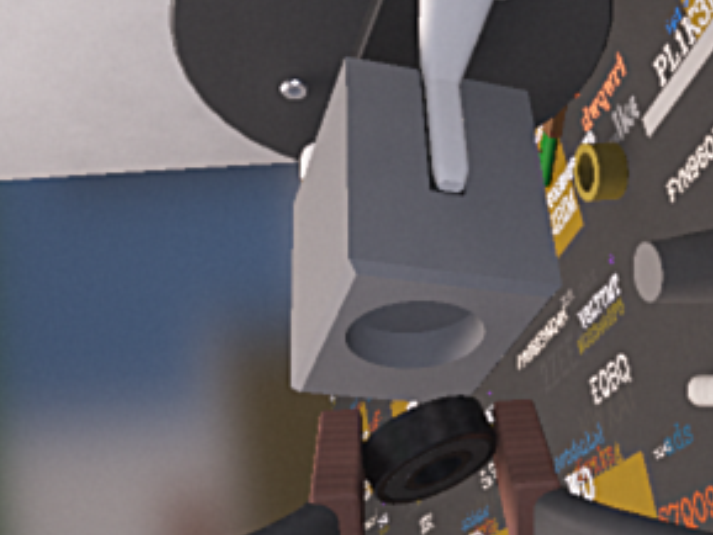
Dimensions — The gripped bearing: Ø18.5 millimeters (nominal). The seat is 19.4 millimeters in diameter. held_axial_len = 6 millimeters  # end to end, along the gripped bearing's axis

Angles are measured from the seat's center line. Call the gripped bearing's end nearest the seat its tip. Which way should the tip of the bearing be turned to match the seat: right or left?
Right
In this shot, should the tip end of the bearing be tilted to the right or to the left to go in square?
It should be tilted to the right.
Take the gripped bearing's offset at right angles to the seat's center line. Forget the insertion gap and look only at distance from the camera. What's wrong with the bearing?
Too far from the camera.
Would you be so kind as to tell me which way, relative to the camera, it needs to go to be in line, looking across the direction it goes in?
Toward the camera
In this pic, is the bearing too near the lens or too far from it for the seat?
Too far
